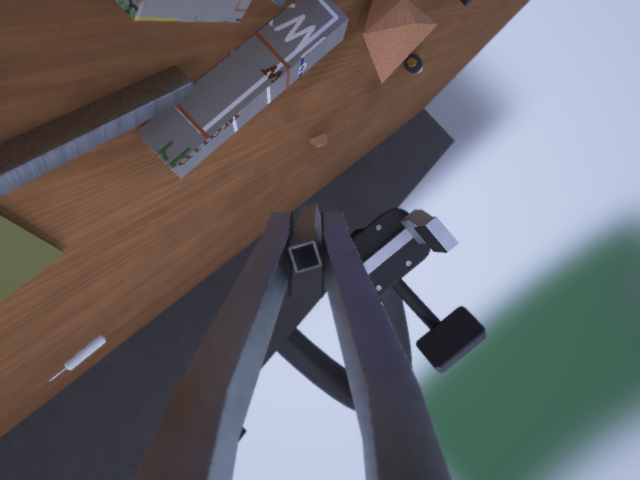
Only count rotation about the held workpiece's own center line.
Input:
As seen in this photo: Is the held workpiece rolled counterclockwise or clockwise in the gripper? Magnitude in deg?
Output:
Counterclockwise, 17 deg
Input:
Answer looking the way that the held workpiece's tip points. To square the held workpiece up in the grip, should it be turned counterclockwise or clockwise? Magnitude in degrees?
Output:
Clockwise, 17 deg
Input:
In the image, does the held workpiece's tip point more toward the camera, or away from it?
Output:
Away
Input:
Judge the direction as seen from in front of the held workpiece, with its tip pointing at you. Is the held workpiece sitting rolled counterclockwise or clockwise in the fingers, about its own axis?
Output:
Clockwise
